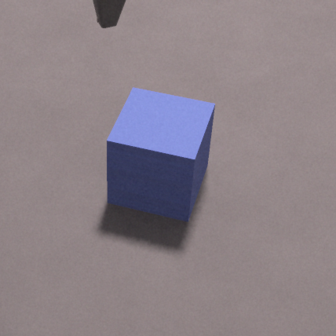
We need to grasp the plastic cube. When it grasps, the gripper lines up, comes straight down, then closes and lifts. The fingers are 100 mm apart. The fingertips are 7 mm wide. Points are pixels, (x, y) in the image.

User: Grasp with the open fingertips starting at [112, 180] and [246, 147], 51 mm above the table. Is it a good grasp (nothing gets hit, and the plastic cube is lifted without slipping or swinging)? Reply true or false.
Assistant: false
